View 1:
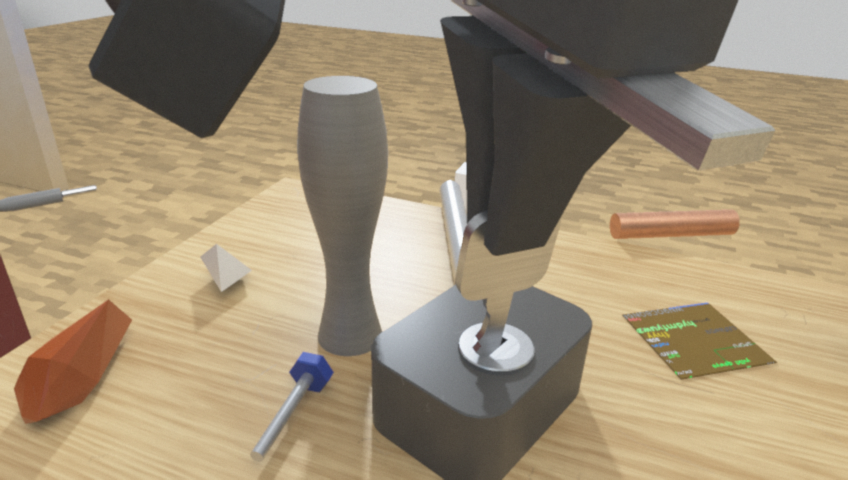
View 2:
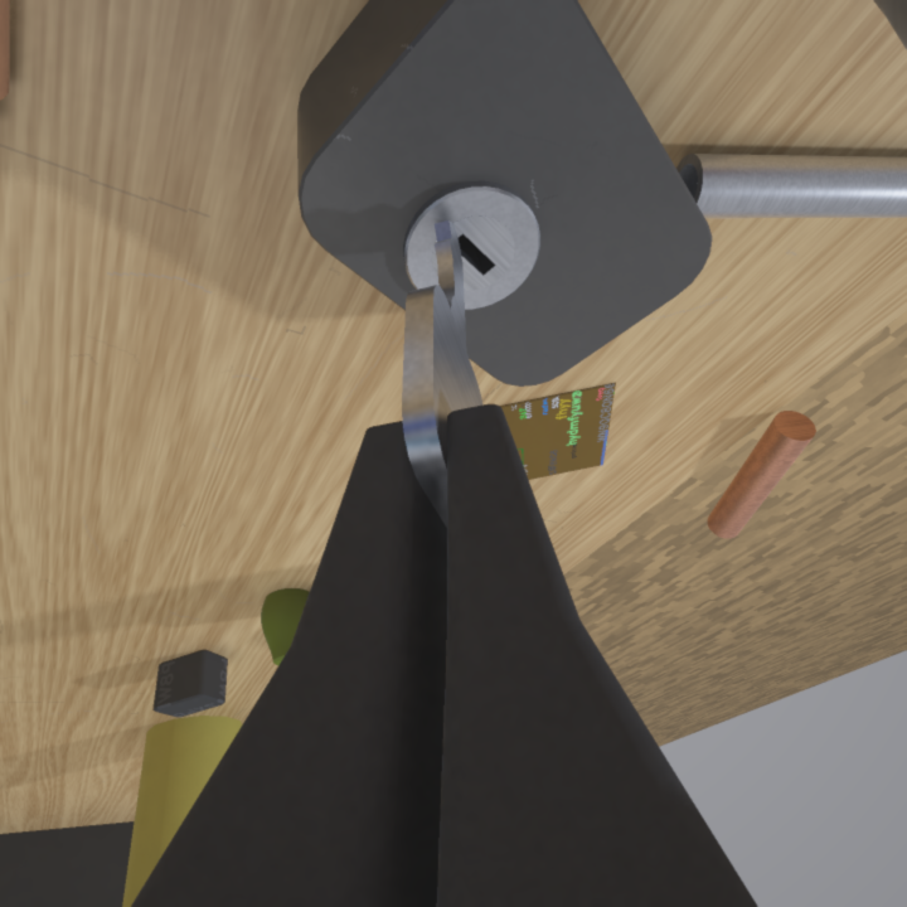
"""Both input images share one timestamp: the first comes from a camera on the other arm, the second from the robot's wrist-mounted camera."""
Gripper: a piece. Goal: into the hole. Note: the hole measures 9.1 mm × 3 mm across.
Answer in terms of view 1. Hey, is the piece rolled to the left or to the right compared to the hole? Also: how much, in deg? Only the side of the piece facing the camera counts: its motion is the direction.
25° left

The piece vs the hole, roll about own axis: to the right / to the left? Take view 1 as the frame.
left

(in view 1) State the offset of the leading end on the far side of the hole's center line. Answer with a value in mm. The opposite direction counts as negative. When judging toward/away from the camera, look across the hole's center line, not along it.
-6

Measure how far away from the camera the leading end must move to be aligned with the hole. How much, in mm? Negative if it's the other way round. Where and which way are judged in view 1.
6

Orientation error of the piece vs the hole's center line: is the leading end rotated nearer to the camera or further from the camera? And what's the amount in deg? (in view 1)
7° further

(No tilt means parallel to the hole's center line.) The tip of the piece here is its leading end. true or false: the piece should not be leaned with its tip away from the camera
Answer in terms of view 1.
true

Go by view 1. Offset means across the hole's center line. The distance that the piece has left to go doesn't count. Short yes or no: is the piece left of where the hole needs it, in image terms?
Yes

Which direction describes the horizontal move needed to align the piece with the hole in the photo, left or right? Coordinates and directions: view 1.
Right
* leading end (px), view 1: [484, 353]
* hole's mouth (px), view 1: [496, 344]
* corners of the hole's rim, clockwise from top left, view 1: [484, 349], [500, 335], [508, 339], [491, 353]
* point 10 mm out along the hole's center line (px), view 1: [499, 318]
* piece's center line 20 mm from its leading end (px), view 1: [495, 306]
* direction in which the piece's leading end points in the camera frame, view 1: [-0.10, 0.79, 0.60]
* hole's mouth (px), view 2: [473, 255]
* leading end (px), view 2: [448, 232]
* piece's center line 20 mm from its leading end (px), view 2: [450, 315]
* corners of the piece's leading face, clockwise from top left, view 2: [439, 227], [453, 223], [457, 237], [443, 240]
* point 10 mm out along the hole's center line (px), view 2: [484, 290]
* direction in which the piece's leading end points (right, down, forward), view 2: [-0.02, -0.83, 0.56]
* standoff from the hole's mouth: 0 mm
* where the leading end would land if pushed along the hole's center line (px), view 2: [448, 231]
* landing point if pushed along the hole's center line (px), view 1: [484, 354]

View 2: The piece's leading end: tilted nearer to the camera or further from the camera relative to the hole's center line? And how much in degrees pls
1° nearer

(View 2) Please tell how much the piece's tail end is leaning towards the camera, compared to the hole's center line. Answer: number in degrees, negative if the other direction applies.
-1
